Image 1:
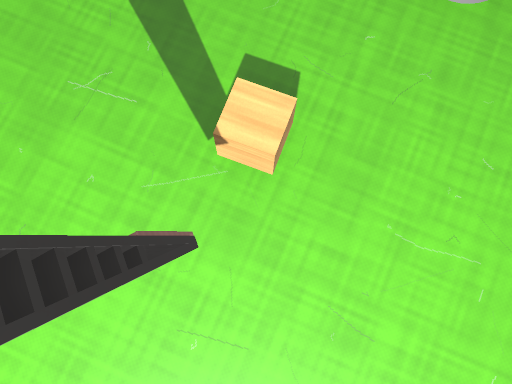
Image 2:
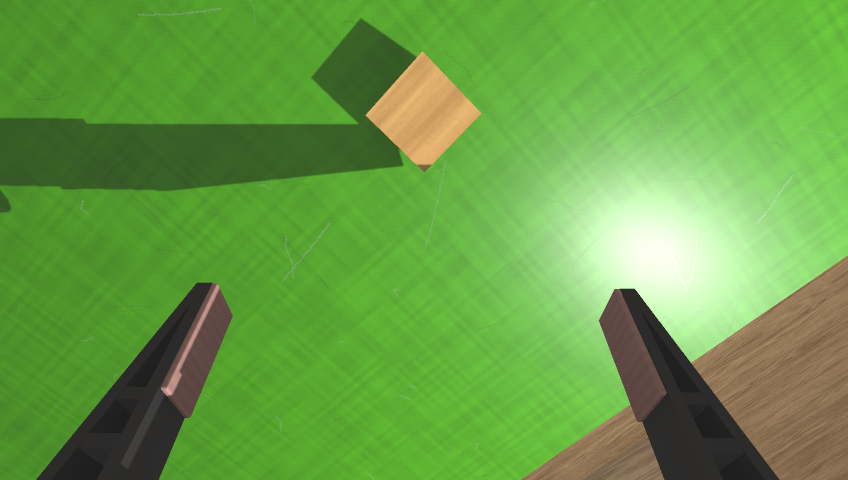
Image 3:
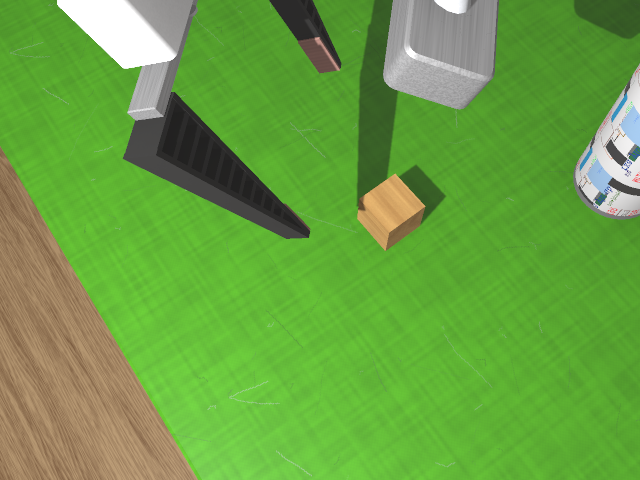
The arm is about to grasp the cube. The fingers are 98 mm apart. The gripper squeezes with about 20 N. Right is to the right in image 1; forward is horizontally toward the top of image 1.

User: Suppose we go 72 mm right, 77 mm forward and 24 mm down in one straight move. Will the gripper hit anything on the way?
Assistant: No.
